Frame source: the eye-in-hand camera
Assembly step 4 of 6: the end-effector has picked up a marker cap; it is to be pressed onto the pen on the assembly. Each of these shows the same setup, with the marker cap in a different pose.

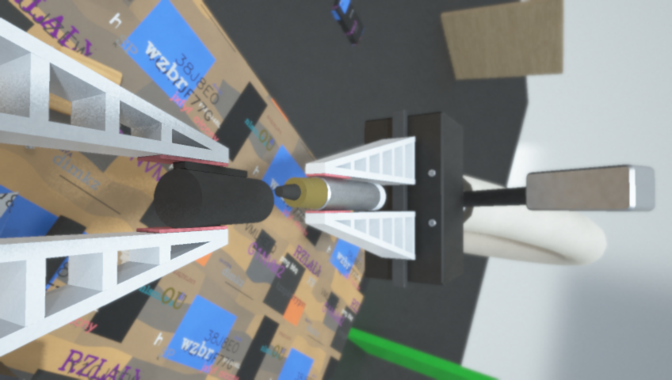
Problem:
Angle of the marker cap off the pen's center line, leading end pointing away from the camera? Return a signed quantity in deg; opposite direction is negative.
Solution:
11
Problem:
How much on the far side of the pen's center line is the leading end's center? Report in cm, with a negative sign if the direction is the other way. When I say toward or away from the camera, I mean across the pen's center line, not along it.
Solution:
0.30
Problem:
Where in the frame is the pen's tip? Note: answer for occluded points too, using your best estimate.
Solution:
(278, 191)
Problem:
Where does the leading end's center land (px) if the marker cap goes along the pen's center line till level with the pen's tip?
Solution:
(272, 201)

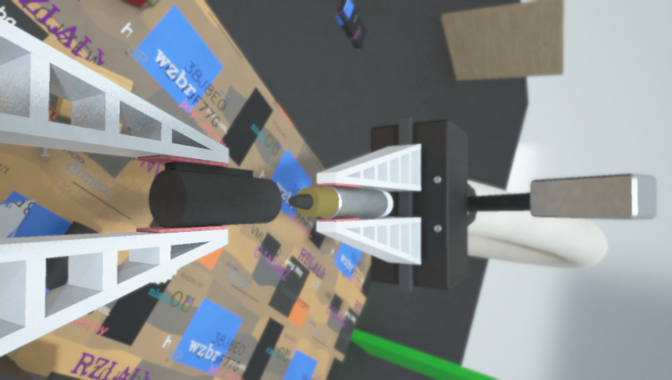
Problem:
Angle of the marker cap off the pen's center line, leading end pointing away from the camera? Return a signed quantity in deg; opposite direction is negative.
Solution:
0
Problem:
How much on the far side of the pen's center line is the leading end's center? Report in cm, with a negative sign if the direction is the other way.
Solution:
0.00
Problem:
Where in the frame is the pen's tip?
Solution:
(292, 201)
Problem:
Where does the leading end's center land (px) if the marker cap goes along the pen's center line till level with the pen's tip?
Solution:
(292, 201)
